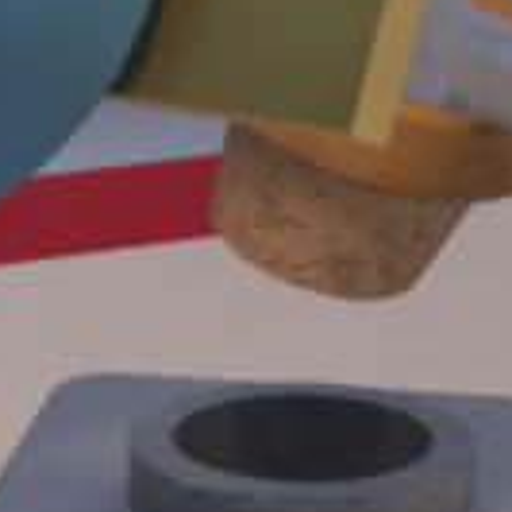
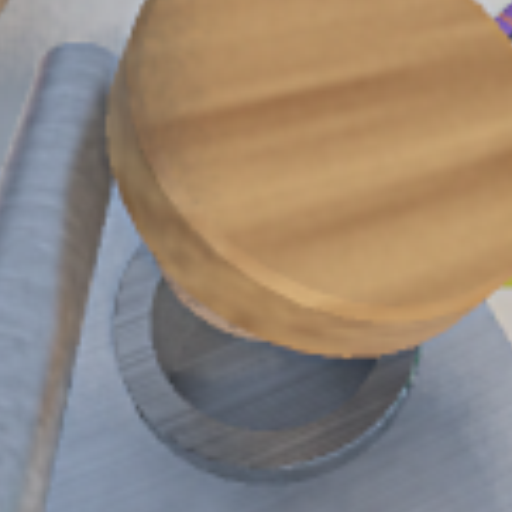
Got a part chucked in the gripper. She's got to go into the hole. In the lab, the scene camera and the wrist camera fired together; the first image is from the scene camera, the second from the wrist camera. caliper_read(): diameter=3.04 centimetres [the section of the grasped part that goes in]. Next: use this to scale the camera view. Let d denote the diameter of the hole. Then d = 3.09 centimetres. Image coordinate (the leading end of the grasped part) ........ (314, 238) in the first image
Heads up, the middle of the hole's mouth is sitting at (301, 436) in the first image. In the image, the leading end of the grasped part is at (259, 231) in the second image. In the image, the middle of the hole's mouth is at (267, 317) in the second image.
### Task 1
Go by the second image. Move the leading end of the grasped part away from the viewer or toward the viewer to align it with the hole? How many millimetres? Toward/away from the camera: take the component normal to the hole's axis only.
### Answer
0.1 mm toward
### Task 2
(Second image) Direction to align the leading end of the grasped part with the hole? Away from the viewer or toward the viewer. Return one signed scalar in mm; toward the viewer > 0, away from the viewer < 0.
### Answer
0.1
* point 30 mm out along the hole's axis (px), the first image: (317, 194)
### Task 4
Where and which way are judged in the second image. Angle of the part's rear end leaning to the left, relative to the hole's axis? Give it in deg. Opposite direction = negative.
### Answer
-21
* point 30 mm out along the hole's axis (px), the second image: (257, 210)
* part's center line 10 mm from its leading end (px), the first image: (347, 165)
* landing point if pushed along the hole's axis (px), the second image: (267, 316)
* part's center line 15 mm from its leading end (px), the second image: (307, 167)
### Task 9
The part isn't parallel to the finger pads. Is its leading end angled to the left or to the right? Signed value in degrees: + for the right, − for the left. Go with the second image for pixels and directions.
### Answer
-21
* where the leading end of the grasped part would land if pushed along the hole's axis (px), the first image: (302, 436)
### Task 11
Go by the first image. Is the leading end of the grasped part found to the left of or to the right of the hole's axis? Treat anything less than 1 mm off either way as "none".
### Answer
none
